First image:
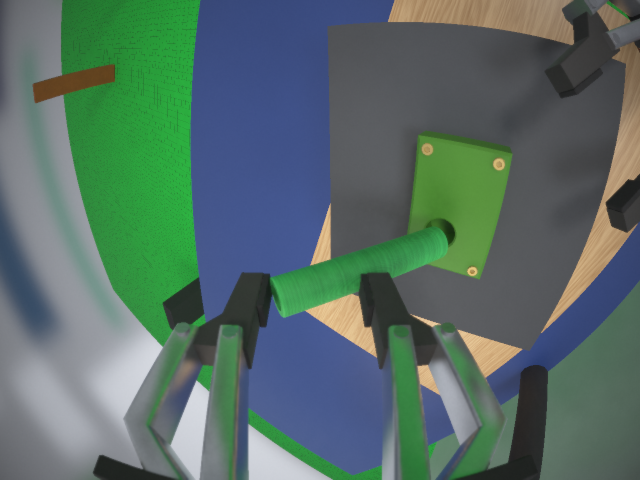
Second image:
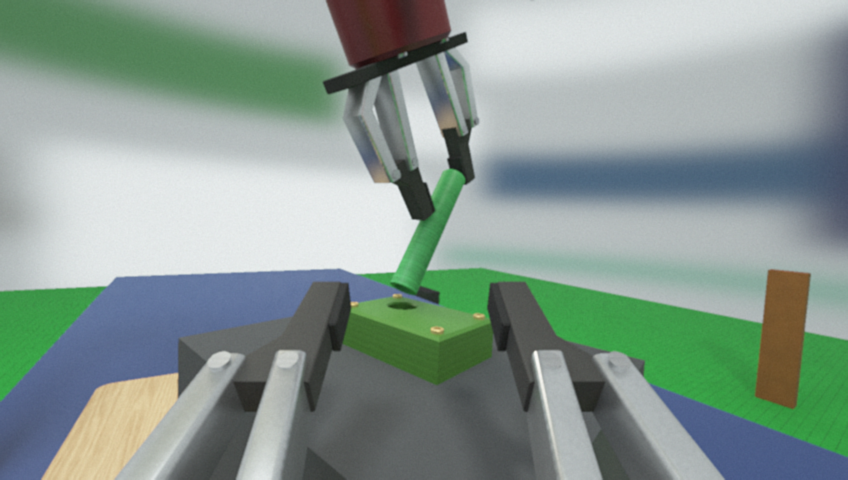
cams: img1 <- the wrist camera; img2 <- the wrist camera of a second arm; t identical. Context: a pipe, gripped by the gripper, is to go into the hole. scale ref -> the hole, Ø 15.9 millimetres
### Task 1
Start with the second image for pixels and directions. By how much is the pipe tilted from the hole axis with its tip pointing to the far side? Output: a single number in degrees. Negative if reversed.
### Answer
-26
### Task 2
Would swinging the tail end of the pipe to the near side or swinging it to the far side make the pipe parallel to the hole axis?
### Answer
Near side
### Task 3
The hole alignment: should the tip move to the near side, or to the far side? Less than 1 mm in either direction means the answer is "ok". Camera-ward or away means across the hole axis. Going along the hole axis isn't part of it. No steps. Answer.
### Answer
ok
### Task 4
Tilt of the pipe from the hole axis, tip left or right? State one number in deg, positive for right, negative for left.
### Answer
-21
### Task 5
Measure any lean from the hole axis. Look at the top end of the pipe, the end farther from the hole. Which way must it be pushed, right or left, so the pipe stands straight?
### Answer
Left
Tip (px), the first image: (436, 242)
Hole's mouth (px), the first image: (439, 233)
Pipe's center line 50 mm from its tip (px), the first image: (346, 274)
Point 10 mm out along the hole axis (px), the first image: (435, 242)
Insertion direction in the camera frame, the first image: [0.53, -0.44, 0.72]
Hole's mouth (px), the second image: (402, 305)
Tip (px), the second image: (403, 288)
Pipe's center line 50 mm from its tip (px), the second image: (436, 214)
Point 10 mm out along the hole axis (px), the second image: (403, 287)
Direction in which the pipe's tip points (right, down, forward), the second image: [-0.39, 0.84, -0.38]
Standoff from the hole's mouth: 9.3 mm
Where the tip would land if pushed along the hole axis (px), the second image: (402, 305)
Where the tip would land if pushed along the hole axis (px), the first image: (439, 233)
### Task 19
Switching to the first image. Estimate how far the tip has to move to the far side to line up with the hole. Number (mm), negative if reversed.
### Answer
-0.1
